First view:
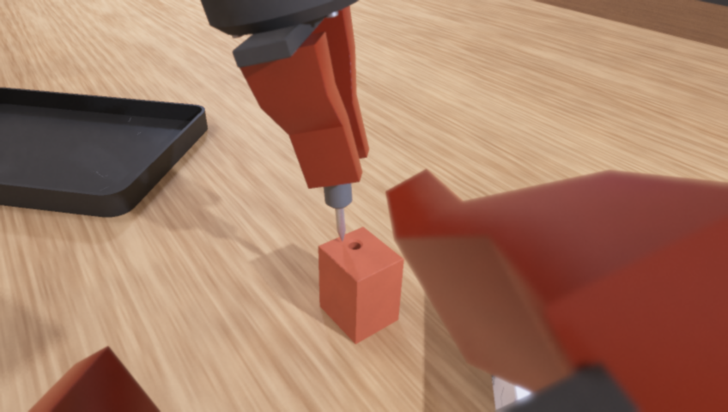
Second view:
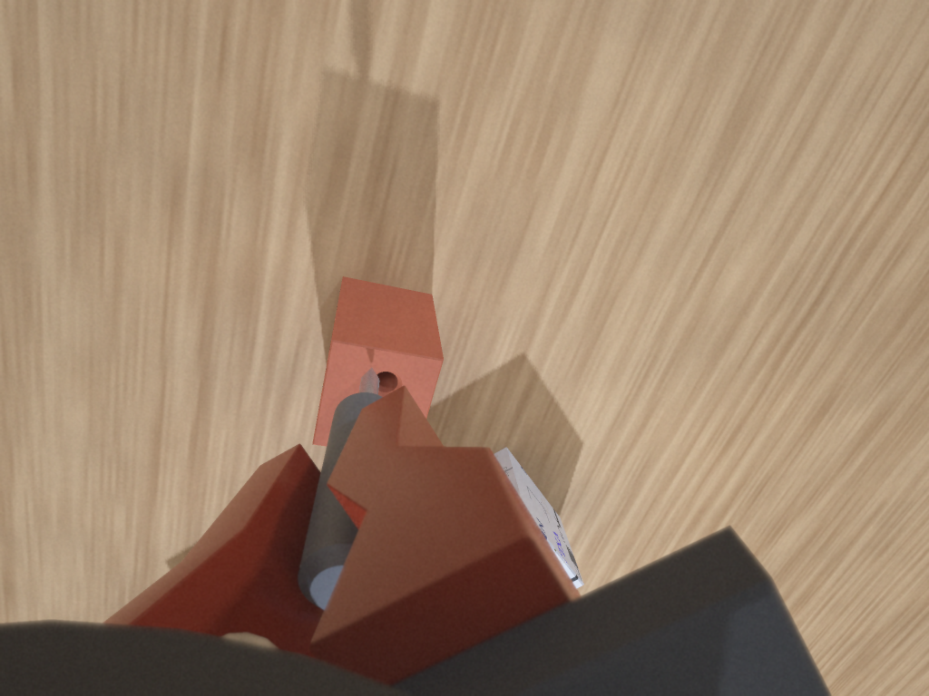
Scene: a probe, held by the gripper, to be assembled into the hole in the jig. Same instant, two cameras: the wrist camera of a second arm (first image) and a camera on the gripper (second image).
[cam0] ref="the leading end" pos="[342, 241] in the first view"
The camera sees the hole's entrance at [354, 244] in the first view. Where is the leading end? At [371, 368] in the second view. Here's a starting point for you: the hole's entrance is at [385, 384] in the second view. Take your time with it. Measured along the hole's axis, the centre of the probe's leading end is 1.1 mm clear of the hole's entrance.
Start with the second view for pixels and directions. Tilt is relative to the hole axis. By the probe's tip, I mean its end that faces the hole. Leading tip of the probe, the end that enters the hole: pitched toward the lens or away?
Away
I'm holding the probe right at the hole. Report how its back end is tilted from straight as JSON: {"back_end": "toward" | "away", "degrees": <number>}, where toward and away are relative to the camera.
{"back_end": "toward", "degrees": 4}
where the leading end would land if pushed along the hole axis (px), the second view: [371, 366]
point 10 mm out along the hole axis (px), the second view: [385, 406]
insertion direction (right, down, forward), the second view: [-0.12, -0.48, 0.87]
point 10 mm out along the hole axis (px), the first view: [355, 228]
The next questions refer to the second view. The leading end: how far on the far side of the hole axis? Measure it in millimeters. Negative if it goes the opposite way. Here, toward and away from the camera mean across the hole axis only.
-5.2
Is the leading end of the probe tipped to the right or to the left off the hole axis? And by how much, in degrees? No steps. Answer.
2 degrees right
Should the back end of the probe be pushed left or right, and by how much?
Right, 2°
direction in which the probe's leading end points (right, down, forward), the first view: [0.05, 0.85, 0.53]
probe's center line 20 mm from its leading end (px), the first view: [339, 207]
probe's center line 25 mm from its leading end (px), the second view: [365, 421]
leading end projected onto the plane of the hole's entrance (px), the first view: [342, 243]
